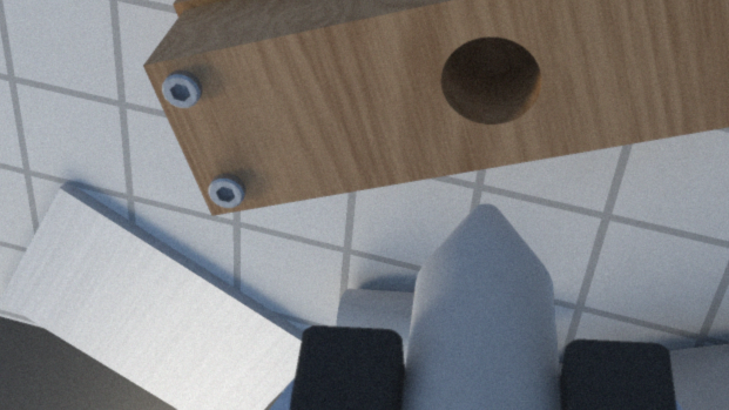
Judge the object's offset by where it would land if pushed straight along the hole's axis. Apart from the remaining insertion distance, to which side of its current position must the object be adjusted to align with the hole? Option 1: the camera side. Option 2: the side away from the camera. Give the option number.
2
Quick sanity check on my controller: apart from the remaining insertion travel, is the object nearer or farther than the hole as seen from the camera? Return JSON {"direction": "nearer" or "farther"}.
{"direction": "nearer"}
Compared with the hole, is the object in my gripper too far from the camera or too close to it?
It's too close to the camera.
